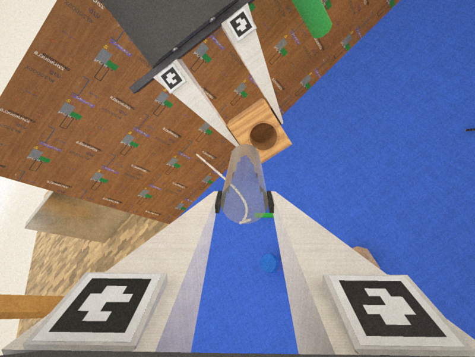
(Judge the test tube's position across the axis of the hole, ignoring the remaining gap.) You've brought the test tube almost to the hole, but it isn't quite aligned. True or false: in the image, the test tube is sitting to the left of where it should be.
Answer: True

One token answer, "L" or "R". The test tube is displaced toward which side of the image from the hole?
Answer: L

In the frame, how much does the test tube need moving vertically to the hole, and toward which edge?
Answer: 11 mm, toward the top edge
